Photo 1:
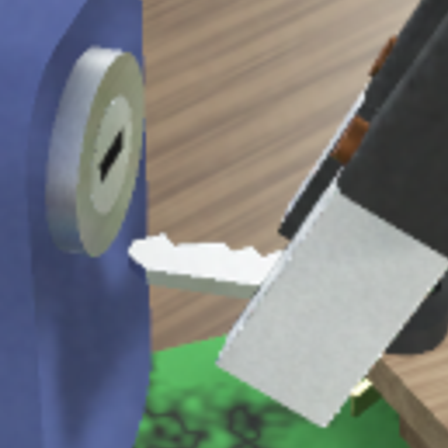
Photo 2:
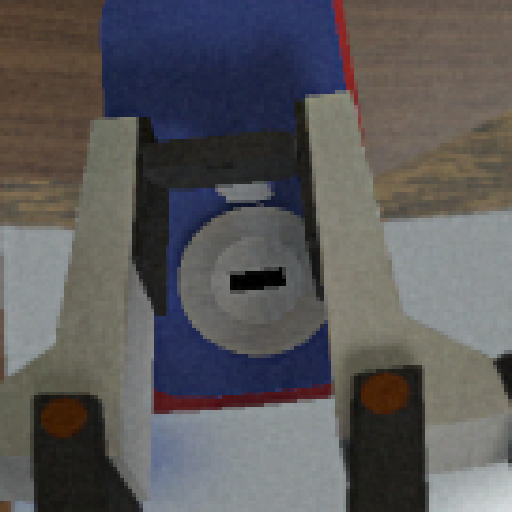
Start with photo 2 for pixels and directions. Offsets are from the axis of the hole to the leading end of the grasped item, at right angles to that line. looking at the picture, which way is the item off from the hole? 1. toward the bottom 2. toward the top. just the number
2
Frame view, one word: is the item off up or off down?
up
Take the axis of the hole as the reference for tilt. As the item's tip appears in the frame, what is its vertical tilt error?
Tip tilted up
